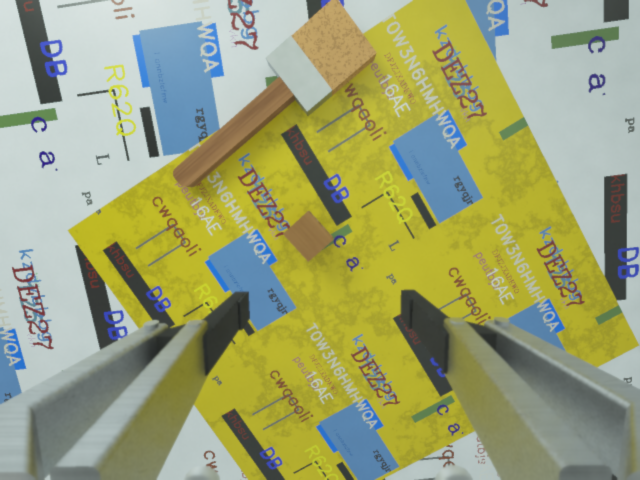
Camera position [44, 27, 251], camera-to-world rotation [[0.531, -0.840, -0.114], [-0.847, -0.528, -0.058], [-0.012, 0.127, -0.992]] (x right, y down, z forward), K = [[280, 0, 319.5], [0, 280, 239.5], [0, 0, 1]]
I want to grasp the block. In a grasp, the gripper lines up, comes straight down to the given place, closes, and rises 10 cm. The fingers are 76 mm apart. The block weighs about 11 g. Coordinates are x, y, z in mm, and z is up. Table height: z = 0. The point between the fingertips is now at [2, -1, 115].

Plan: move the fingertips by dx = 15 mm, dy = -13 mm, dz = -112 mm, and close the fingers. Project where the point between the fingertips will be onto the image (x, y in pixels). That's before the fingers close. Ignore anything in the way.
[345, 254]

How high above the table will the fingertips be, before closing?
4 mm

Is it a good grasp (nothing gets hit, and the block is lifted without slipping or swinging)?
No

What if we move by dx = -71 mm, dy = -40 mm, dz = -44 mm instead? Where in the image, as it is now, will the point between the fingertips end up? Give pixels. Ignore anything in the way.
[318, 393]

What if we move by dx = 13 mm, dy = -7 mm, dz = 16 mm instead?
[354, 301]

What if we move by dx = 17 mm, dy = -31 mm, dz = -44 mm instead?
[377, 283]

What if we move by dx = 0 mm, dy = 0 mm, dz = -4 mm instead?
[324, 301]

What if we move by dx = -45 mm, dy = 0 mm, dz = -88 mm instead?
[295, 310]

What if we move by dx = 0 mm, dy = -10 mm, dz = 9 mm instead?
[341, 321]

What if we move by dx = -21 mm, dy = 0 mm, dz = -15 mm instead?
[305, 324]

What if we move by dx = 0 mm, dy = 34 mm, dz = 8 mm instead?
[264, 273]
